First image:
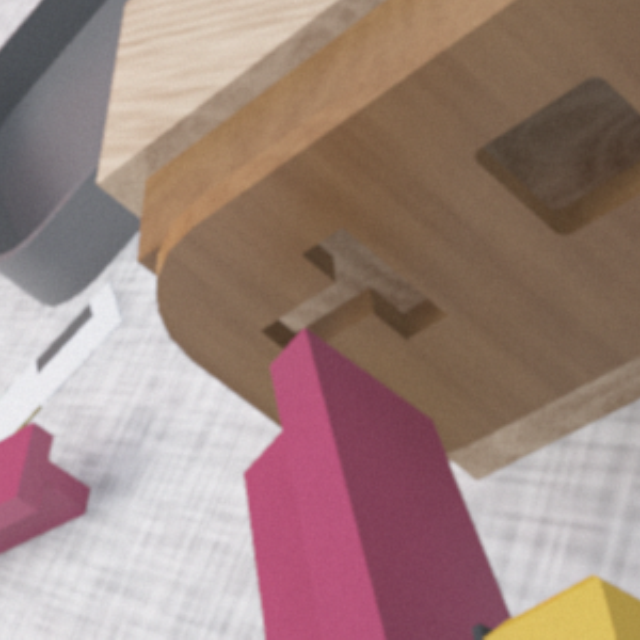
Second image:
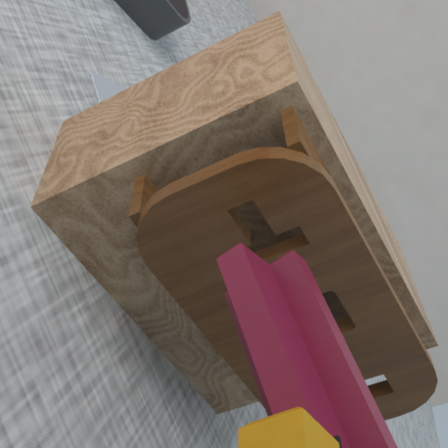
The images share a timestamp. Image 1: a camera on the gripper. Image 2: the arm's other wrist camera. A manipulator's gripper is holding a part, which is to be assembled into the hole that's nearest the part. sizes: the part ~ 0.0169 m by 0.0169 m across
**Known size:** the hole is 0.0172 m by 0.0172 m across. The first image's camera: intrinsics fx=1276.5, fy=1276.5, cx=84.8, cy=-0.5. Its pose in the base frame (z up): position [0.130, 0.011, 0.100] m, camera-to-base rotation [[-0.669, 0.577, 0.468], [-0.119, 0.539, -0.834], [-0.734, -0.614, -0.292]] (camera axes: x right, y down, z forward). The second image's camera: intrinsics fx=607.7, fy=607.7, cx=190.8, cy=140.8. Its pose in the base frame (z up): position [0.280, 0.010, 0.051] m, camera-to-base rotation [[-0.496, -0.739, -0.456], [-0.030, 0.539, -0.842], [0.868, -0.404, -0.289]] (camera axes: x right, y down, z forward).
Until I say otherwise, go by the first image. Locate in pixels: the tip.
(315, 428)

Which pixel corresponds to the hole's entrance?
(335, 309)

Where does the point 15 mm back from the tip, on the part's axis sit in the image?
(337, 520)

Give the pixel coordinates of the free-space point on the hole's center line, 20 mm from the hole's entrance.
(346, 460)

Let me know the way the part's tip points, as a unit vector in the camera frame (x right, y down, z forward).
[0.04, -0.24, 0.97]

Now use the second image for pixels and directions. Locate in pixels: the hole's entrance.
(257, 232)

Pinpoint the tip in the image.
(250, 264)

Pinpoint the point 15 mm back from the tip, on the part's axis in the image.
(277, 331)

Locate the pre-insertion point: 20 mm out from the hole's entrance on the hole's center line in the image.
(264, 302)

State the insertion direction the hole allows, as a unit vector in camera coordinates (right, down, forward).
[0.03, -0.55, 0.84]

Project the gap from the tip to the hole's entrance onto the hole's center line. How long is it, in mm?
14 mm

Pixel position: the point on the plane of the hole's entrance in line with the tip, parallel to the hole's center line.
(246, 219)

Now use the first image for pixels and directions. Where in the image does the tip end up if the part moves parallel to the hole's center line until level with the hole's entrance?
(310, 330)

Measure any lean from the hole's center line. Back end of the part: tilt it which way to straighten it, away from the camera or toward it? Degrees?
Away from the camera, 17.9°

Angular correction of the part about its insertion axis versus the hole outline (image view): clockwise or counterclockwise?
clockwise

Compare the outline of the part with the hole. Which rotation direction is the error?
Counterclockwise

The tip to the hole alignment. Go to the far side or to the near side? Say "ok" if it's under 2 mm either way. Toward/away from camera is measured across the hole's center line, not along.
near side

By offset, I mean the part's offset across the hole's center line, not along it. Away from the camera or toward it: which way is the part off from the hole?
away

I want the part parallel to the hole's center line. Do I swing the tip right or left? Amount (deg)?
6.4 degrees right

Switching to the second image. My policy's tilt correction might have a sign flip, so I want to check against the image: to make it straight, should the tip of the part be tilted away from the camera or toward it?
The tip should be tilted away from the camera.

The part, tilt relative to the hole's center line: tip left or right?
left

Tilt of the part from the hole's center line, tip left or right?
left

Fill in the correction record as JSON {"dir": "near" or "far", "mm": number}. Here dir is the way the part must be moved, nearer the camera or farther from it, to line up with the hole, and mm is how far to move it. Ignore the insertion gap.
{"dir": "far", "mm": 4}

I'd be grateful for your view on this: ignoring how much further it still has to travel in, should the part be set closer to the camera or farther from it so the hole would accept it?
farther
